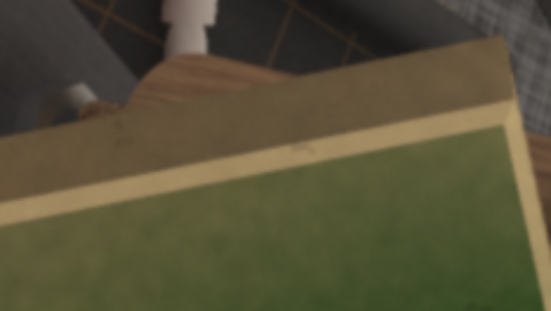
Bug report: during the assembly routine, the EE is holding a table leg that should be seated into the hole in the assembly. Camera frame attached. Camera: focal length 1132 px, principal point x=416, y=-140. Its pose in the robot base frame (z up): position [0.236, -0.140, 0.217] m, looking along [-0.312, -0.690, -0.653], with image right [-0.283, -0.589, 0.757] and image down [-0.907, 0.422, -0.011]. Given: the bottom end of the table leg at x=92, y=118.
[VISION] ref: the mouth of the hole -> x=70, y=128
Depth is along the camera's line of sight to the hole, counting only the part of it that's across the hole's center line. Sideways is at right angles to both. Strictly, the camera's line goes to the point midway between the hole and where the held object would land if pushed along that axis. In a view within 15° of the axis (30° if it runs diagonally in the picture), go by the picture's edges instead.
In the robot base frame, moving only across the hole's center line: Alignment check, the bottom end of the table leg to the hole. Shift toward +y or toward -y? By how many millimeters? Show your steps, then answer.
Move toward the bottom of the picture ≈ 2.4 mm, along [-0.69, 0.72, 0.00]
Move away from the viewer ≈ -2.8 mm, along [-0.72, -0.69, 0.00]
y: 2.4 × 0.72 + -2.8 × -0.69 = 3.7 mm
Answer: 3.7 mm +y
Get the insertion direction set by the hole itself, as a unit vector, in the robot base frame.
[0.00, 0.00, -1.00]
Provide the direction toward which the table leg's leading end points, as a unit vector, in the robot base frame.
[0.02, 0.03, -1.00]
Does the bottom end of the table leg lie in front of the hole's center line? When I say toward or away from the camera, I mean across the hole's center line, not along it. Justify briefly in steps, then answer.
Leading end at x=92, y=118, hole at x=70, y=128
Gap along the axis ≈ 0.9 mm
Pushed straight in, it lands at x=88, y=117
Its miss has a component of 14.6 px away from the viewer
Scale that way ≈ 5.24 px/mm
Offset = 14.6 / 5.24 = 2.8 mm
Answer: no
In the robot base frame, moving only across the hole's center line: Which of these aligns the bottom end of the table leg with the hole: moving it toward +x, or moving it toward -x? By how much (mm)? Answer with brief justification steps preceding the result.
Move toward the bottom of the picture ≈ 2.4 mm, along [-0.69, 0.72, 0.00]
Move away from the viewer ≈ -2.8 mm, along [-0.72, -0.69, 0.00]
x: 2.4 × -0.69 + -2.8 × -0.72 = 0.4 mm
Answer: 0.4 mm +x
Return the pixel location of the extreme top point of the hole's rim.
x=77, y=106
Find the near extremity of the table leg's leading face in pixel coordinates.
x=77, y=114
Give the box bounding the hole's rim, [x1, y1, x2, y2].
[50, 106, 89, 150]
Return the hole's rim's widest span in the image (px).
46
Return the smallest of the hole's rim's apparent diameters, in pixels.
37
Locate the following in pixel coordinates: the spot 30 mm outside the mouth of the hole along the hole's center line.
x=187, y=158
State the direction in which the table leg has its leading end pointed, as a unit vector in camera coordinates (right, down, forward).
[-0.78, 0.01, 0.63]
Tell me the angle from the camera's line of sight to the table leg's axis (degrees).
37
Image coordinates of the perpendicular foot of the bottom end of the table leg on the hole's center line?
x=73, y=129
